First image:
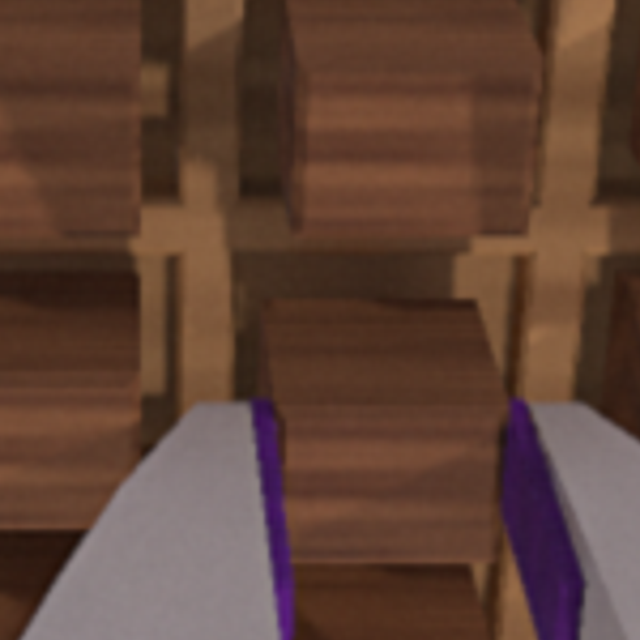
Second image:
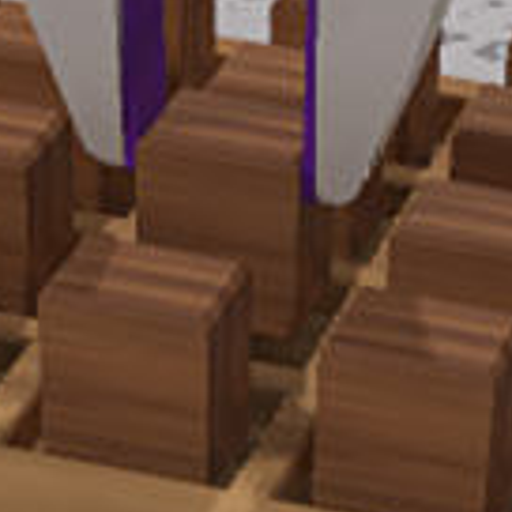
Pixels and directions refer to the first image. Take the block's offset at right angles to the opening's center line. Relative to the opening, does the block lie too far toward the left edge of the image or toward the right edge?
It lies too far toward the left edge.
